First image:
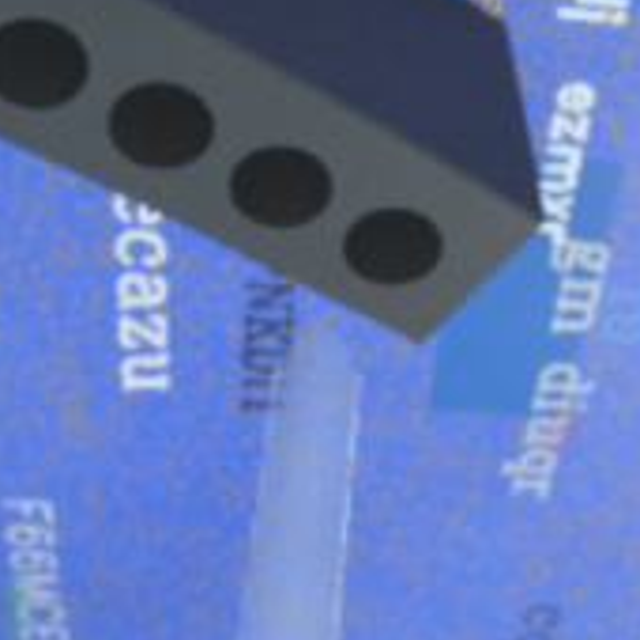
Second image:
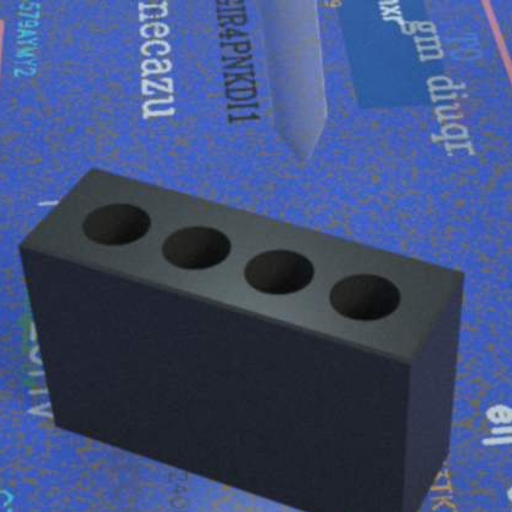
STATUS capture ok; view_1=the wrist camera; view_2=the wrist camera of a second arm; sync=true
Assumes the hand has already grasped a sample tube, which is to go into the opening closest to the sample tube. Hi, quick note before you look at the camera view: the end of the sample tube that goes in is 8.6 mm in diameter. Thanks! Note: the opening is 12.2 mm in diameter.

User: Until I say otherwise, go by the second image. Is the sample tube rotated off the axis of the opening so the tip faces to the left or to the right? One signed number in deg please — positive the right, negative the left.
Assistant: 4

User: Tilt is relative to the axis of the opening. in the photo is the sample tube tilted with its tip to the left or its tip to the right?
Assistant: right

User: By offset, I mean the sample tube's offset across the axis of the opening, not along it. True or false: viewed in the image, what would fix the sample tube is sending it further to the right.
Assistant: False

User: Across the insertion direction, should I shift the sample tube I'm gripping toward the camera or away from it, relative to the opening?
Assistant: I should shift it toward the camera.

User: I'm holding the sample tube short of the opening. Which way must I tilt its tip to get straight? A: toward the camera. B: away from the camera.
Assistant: A

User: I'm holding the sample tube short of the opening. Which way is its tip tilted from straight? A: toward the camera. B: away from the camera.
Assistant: B
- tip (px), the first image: [322, 322]
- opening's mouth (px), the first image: [280, 187]
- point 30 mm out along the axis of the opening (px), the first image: [277, 367]
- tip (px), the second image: [303, 157]
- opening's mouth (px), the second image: [279, 272]
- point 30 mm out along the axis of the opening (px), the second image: [274, 123]
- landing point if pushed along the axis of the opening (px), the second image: [305, 269]
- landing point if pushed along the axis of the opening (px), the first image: [320, 187]

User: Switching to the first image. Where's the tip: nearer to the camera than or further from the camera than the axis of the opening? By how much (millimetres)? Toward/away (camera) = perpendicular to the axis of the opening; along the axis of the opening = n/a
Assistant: 0.1 mm nearer

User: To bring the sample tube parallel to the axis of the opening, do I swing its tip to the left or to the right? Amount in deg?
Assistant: 5 deg left
